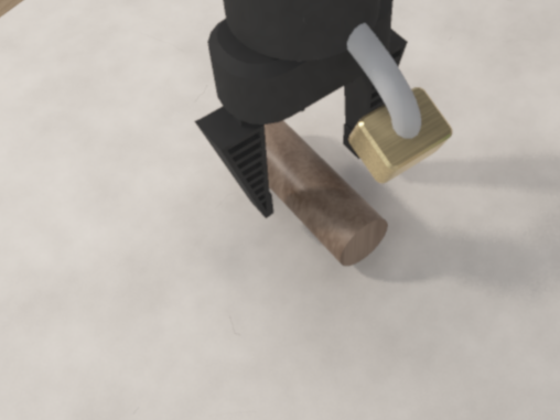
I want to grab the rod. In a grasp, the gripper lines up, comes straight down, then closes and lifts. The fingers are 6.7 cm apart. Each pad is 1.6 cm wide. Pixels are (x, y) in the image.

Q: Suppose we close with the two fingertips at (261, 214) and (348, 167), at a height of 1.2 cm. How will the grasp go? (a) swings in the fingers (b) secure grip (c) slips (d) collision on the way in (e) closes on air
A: b
